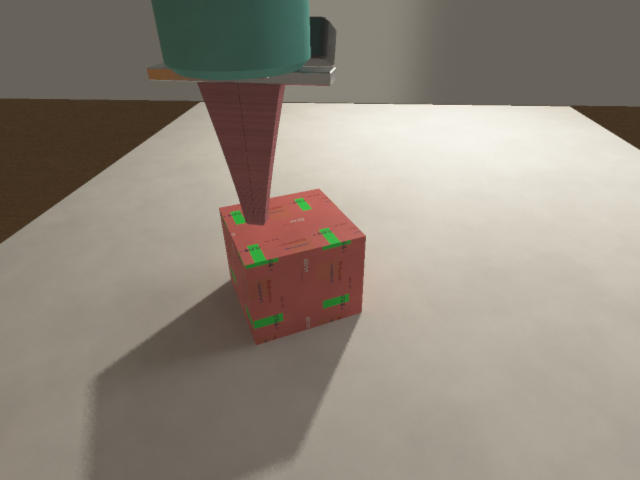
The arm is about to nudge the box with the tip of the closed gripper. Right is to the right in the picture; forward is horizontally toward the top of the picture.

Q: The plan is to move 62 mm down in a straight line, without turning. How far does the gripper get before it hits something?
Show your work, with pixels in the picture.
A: Path of the gripper's tip: [257, 222] to [266, 301]
Height above the table: 93 mm to 32 mm
After 25 mm, a finger hits the box at [269, 254].
Answer: About 25 mm
